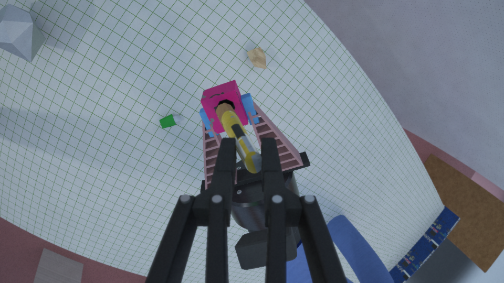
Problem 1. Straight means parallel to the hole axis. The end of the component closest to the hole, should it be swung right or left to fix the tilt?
It should be swung right.
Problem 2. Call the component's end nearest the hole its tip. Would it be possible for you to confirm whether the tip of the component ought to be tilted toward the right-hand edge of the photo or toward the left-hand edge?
It ought to be tilted toward the right-hand edge.
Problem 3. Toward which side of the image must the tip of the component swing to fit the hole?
Right
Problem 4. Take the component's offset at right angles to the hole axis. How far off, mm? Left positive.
2 mm
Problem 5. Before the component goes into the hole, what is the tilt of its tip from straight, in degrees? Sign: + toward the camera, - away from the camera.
-5°
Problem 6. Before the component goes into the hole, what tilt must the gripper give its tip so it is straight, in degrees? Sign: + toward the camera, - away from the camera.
+5°
